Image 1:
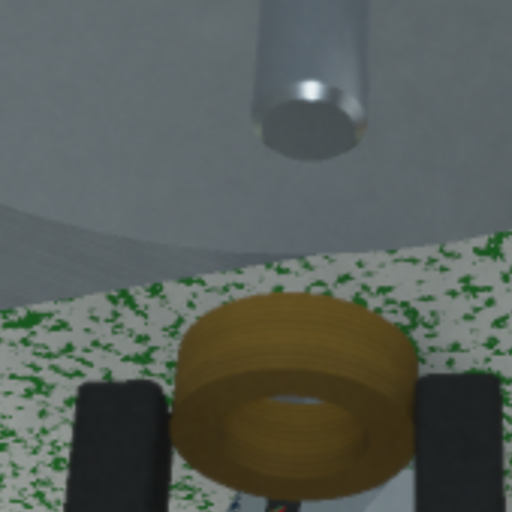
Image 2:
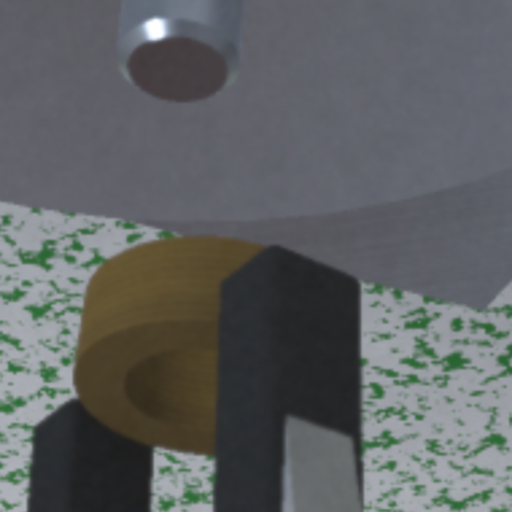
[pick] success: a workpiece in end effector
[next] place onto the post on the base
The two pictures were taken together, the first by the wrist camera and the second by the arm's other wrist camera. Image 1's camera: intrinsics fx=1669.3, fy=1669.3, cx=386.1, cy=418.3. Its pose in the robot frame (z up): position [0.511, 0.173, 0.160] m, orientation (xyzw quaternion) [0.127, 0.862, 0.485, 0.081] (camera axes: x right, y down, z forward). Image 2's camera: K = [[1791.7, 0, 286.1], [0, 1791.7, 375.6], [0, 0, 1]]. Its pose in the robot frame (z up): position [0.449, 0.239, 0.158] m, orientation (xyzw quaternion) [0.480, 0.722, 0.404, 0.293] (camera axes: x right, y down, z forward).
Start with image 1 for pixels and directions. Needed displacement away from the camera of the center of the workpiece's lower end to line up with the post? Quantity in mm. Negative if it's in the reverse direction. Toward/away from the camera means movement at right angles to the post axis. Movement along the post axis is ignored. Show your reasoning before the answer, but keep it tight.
Image 1: leading end at (298, 362), post at (308, 130)
Image 2: leading end at (214, 308), post at (177, 69)
Let g be the gap along the axis, d the offset away from image 1's camera, and s the offset to the right in image 1
s ≈ 0.1 mm
In image 1 it looks 17.1 mm out along the axis: 0.76 g + 0.65 d = 17.1
In image 2 it looks 3.9 mm across the axis (right is positive): 0.8 d + 0.6 s = 3.9
Solving: g = 18.4 mm, d = 4.8 mm
So: -4.8
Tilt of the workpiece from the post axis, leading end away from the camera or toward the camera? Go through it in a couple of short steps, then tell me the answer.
If it were straight, the workpiece would be seen about 57° from end-on
It's seen about 55° from end-on
Its tail end leans 57 - 55 = 2° toward the camera, so its leading end points away from the camera
So: Away
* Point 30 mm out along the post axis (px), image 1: (291, 465)
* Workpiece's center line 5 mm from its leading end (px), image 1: (294, 418)
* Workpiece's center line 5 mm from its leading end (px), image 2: (208, 370)
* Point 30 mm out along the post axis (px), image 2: (146, 432)
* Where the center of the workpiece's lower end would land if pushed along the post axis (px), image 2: (228, 99)
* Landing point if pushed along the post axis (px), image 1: (308, 170)
